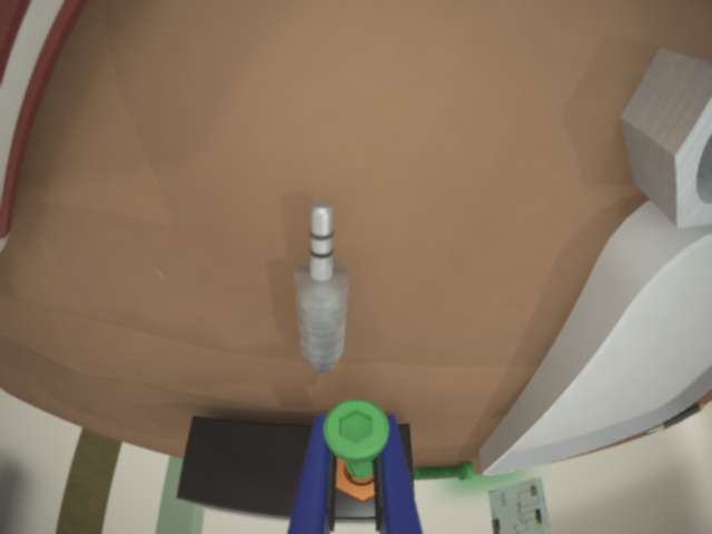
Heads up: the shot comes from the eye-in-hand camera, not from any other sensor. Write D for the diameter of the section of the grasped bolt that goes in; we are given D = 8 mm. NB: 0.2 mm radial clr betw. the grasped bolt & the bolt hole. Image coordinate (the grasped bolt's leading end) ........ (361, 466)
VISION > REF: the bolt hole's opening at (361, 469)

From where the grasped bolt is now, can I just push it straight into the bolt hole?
Yes. It's lined up and straight, so push it straight in.
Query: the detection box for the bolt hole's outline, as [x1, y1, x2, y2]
[347, 456, 375, 482]
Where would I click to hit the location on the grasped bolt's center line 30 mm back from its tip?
(357, 437)
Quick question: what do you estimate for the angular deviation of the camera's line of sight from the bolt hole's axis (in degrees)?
11.7°
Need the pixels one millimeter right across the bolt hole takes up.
3.3
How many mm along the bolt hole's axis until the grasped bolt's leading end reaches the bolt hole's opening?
Unclear from nearly end-on: probably 0 to 7 mm. A look from the side would settle it.
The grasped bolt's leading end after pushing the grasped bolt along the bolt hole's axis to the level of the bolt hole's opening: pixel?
(361, 469)
